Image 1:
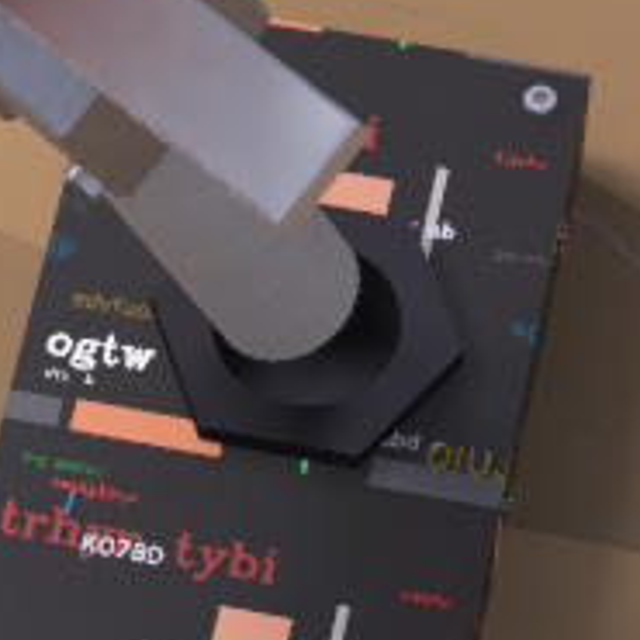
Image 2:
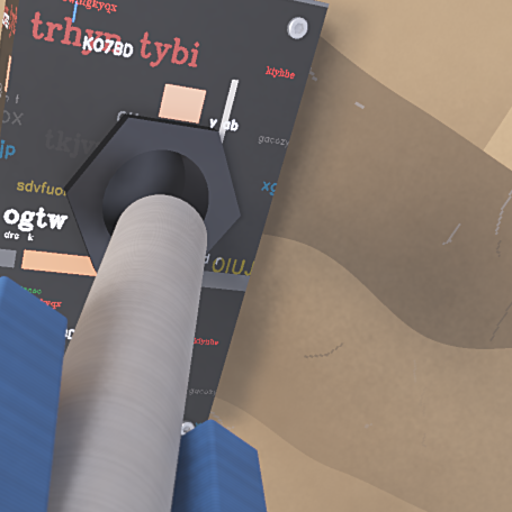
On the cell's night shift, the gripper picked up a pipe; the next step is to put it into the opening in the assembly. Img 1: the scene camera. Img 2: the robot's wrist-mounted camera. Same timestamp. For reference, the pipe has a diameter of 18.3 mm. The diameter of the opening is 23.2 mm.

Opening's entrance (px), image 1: (306, 321)
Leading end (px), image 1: (286, 291)
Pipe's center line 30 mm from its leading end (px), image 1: (192, 176)
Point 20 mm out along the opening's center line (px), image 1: (308, 238)
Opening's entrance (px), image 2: (156, 204)
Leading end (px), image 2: (160, 239)
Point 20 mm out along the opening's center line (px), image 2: (184, 237)
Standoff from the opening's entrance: 12.4 mm
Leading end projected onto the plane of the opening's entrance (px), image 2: (144, 218)
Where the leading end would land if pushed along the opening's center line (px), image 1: (286, 342)
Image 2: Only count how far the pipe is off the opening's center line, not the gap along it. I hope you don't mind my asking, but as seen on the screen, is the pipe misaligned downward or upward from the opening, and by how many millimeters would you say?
Downward, 2.9 mm
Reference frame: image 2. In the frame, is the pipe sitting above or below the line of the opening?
Below
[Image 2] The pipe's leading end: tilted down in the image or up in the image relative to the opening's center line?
Up
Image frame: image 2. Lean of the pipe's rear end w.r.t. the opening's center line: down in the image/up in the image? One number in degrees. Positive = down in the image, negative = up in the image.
+1.7
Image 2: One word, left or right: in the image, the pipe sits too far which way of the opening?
left
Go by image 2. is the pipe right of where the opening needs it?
no
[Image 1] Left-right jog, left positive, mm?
-2.4 mm
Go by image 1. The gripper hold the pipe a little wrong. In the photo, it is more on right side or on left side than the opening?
Left side
